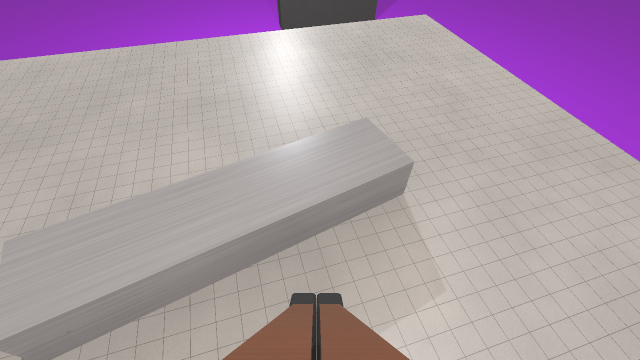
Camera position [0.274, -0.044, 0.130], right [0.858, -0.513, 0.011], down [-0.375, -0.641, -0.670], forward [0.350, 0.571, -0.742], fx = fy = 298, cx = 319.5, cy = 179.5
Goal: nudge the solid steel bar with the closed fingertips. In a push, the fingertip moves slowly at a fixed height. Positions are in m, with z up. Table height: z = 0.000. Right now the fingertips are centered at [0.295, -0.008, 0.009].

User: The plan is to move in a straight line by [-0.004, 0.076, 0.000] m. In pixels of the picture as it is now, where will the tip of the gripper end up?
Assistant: [238, 186]

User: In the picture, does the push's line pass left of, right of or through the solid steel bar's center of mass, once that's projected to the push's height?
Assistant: Right of it

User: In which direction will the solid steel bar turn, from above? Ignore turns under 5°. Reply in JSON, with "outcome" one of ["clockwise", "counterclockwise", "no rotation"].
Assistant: {"outcome": "counterclockwise"}
